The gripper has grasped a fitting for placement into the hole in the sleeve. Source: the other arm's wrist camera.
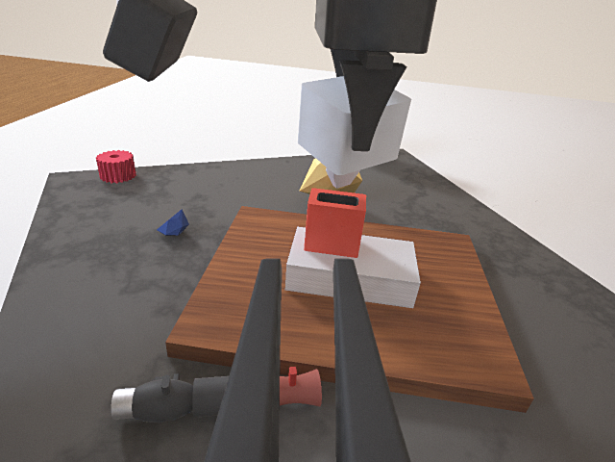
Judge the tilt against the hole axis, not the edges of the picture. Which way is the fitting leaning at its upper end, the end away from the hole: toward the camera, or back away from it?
Toward the camera
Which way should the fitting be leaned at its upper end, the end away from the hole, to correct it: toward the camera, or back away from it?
Back away from it
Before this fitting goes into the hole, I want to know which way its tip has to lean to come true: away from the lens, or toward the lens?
Toward the lens
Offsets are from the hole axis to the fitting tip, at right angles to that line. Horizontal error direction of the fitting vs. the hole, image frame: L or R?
R
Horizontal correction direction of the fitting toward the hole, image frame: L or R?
L
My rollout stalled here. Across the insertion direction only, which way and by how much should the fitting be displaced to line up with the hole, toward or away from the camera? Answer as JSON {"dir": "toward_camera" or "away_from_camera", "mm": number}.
{"dir": "toward_camera", "mm": 9}
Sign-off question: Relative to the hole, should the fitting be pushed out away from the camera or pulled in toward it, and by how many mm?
In toward the camera, 9 mm
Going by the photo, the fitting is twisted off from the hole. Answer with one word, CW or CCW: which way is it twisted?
CCW
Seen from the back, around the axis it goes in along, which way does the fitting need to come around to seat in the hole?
Clockwise
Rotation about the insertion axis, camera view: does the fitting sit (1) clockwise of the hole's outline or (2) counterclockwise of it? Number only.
2
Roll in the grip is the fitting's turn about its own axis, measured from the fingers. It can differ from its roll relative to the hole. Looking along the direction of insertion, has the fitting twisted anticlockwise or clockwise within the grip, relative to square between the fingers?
anticlockwise
